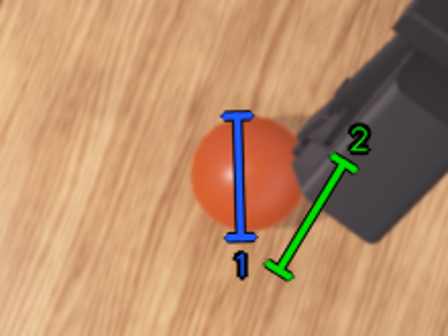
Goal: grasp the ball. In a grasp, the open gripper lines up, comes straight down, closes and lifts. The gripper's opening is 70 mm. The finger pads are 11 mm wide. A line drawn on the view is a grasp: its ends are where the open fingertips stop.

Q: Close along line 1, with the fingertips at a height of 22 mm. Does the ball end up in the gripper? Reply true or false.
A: true
